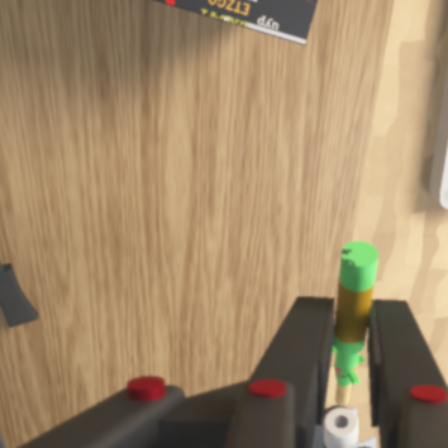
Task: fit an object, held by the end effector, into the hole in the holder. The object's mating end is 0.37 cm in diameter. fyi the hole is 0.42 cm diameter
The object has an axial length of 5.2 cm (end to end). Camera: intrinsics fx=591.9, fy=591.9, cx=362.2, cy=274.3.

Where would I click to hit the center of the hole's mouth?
(341,421)
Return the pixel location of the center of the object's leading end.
(341,400)
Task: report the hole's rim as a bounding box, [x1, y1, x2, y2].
[333, 415, 348, 428]
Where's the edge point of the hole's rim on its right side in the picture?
(348,421)
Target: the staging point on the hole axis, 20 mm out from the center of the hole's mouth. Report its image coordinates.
(342,377)
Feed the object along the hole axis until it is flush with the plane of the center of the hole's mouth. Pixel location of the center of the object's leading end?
(341,421)
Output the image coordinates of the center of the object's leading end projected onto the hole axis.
(341,400)
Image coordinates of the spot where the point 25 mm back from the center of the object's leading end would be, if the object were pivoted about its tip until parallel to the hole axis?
(343,337)
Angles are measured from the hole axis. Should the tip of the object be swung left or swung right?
It should be swung right.
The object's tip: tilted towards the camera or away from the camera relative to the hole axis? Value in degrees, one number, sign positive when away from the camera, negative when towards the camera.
1.1
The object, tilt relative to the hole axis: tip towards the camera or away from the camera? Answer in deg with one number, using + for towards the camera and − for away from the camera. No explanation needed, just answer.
-1.1
